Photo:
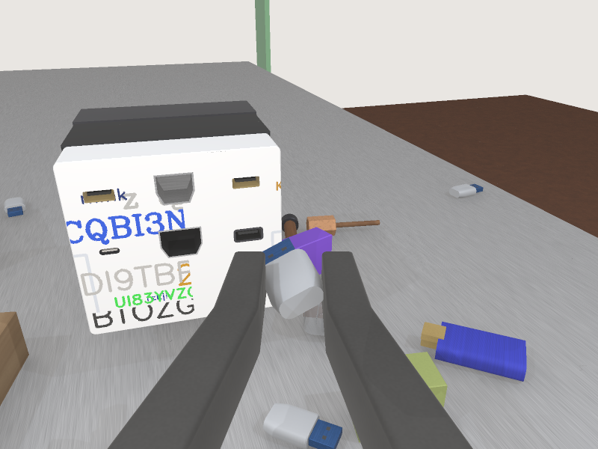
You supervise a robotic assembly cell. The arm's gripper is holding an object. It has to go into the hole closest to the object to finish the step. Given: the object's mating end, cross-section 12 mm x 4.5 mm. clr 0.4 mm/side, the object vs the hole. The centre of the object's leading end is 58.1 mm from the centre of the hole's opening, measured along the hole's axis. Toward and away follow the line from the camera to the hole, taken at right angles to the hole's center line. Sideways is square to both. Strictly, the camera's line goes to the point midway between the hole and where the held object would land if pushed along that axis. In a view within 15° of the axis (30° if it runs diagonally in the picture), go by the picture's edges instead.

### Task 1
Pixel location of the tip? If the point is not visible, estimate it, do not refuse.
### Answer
[276, 249]
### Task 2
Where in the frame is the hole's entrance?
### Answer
[246, 182]
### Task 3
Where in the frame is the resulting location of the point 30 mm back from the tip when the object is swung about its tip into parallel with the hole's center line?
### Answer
[298, 295]
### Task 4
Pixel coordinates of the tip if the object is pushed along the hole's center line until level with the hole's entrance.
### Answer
[248, 191]
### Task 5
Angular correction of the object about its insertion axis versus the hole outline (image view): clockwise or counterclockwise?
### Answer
clockwise
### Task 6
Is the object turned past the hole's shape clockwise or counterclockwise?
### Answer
counterclockwise
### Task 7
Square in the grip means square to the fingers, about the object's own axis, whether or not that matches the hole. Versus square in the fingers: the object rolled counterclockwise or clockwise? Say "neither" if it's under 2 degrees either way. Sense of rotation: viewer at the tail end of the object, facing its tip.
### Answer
Counterclockwise
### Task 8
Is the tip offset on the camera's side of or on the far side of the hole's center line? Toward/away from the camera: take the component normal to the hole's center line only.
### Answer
Far side
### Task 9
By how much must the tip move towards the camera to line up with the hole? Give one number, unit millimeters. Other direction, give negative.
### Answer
5
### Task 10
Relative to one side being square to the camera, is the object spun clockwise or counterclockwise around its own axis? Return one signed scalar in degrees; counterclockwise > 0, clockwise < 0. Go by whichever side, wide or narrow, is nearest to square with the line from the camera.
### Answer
3
